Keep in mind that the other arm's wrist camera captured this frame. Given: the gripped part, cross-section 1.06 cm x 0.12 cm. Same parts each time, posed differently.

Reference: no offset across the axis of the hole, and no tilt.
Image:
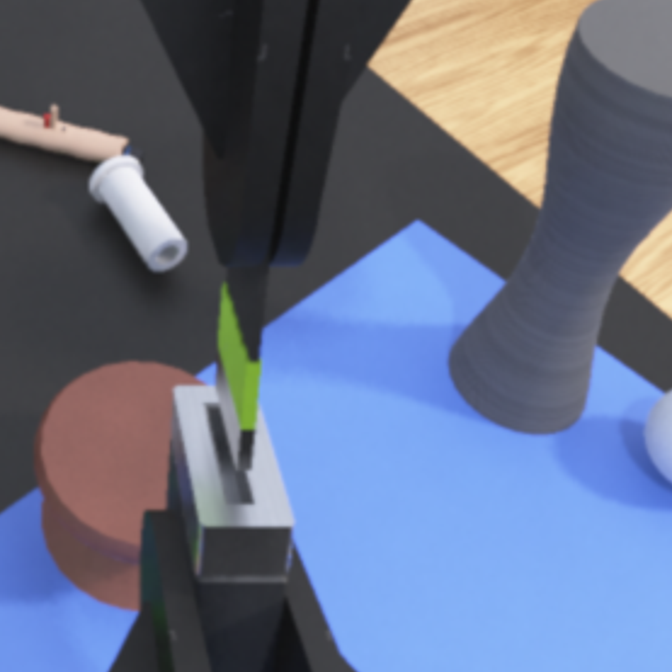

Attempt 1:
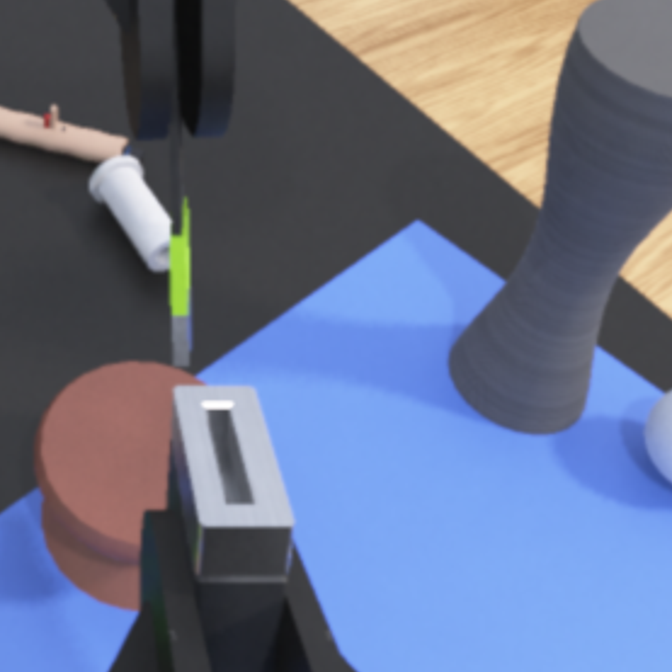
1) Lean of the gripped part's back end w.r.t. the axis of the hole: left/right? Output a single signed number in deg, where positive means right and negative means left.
-6

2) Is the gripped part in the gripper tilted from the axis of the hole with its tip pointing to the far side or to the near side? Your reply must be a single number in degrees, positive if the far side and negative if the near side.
-13

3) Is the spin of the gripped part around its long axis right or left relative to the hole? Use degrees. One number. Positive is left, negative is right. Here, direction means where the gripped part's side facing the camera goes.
9

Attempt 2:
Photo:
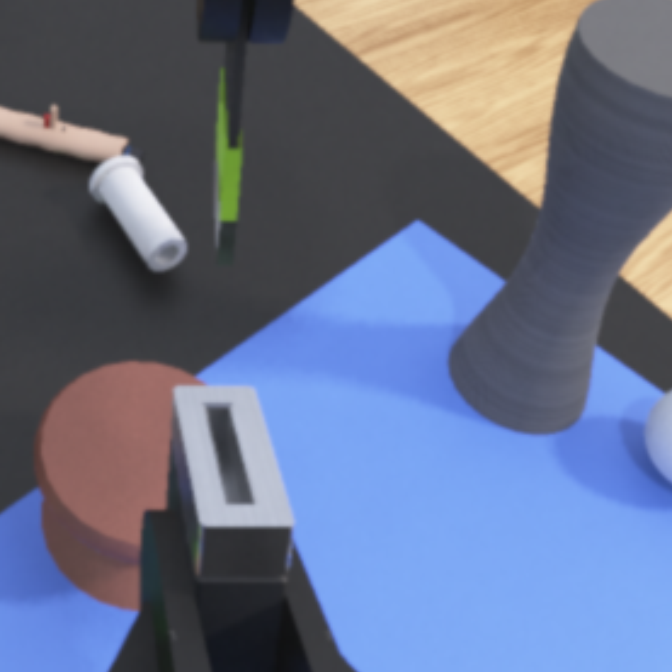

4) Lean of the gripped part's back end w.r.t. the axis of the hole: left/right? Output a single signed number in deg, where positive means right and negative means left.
0

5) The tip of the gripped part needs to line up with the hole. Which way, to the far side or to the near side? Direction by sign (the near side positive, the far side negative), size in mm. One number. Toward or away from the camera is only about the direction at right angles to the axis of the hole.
0.3

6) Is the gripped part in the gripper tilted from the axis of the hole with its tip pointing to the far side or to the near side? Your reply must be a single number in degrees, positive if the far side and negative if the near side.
9

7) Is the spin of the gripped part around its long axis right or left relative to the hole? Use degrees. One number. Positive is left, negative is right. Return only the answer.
8

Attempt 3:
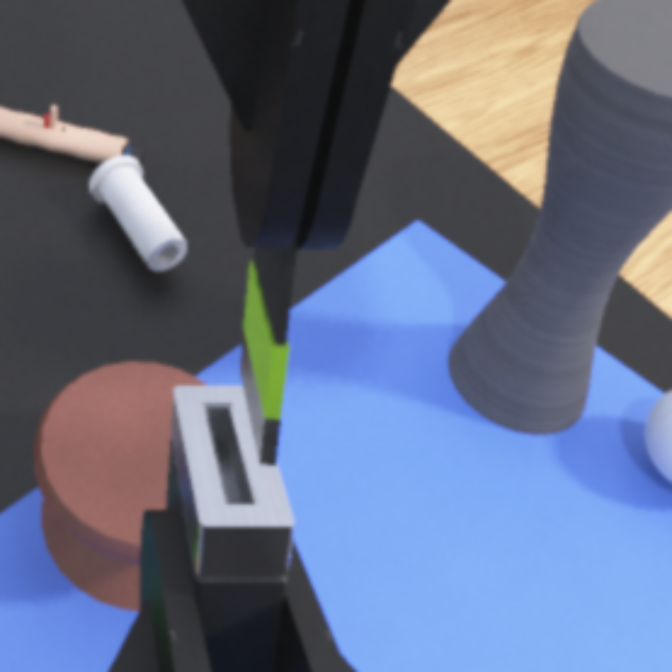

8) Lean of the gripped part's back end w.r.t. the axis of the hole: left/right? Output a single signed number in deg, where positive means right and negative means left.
0

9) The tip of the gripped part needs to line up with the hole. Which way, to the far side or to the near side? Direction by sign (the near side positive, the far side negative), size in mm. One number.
-5.7

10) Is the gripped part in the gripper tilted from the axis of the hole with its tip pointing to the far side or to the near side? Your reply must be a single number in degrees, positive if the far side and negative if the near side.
0

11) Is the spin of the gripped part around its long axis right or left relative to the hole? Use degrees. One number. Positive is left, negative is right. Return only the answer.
3

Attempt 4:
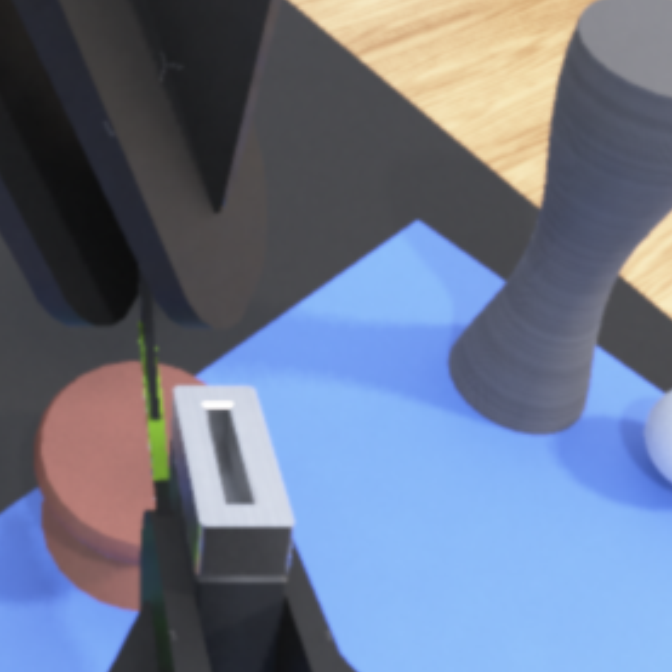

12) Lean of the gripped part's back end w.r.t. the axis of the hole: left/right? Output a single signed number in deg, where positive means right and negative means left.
-6

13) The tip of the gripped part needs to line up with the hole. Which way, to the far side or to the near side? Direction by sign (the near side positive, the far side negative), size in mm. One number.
-3.4

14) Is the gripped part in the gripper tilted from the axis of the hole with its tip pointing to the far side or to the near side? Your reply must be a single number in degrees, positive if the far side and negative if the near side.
7

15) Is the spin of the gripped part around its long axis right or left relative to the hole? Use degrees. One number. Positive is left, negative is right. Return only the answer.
2

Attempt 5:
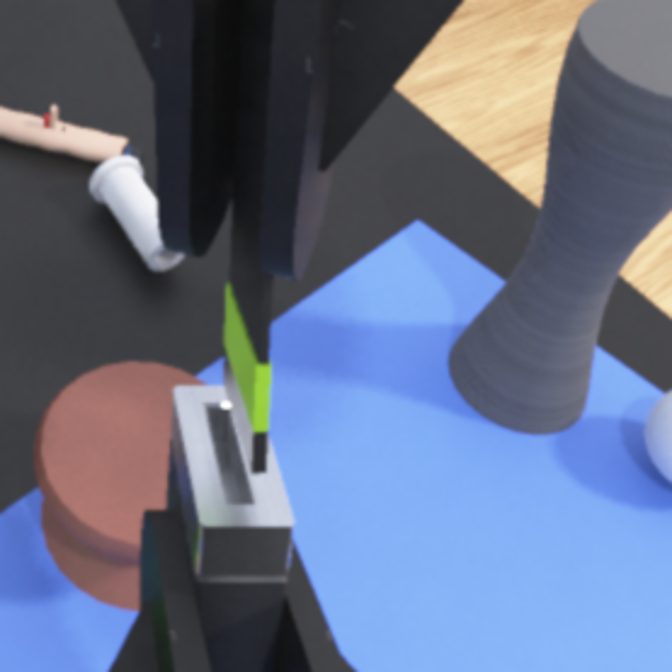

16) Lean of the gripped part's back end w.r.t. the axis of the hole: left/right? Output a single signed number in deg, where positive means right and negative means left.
-2

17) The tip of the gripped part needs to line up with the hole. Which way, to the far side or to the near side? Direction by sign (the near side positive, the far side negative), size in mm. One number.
-1.2

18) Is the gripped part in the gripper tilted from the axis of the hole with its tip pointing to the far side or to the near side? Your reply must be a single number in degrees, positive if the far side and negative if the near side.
1

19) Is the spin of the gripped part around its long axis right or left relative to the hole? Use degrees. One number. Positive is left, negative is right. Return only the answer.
-2

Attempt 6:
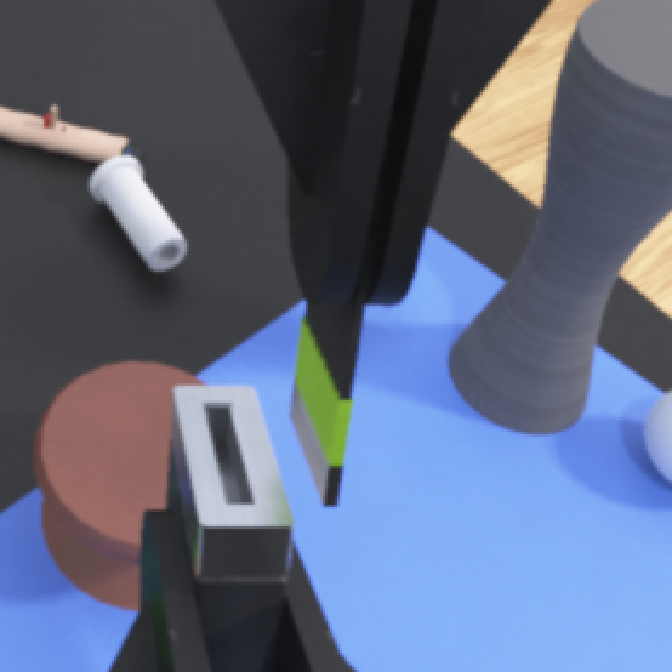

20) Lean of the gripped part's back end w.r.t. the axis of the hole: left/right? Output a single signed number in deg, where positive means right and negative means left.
0

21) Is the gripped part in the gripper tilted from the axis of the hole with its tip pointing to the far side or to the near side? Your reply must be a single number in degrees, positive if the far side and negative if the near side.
0

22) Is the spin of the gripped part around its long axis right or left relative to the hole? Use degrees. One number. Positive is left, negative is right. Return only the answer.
-2
